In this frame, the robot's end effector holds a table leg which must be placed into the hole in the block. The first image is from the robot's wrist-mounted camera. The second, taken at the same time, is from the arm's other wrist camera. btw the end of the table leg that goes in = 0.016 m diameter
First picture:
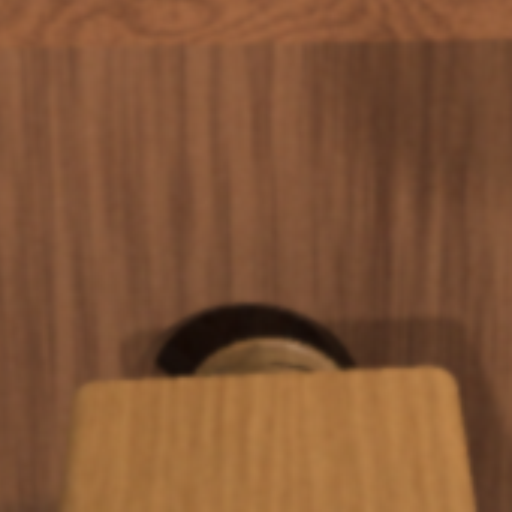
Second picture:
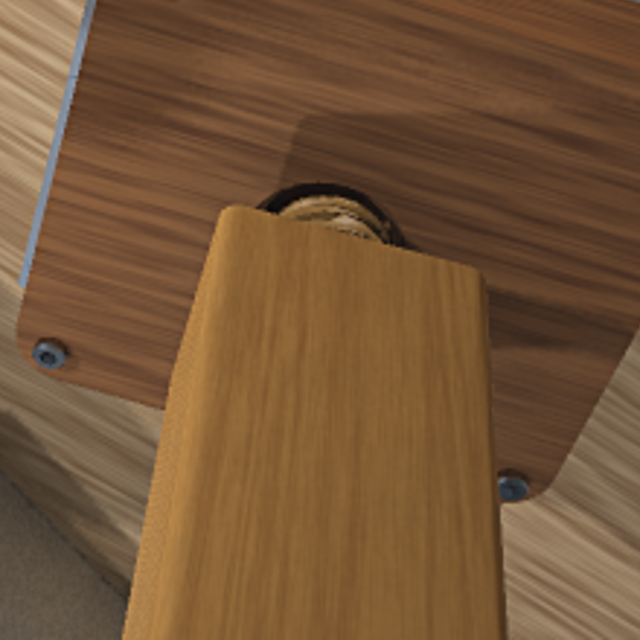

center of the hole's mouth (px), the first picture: (246, 401)
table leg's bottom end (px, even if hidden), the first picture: (267, 406)
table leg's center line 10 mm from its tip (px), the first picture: (269, 495)
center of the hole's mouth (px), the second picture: (324, 247)
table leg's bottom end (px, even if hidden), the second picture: (328, 241)
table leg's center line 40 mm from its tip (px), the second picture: (303, 584)
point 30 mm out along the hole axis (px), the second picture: (306, 481)
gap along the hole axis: 1 mm
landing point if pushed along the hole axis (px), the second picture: (329, 237)
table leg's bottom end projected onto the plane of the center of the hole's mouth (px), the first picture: (267, 401)
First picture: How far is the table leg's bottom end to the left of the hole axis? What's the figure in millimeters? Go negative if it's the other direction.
-2
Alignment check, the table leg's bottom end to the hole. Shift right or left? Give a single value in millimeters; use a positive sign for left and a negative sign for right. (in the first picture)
+2
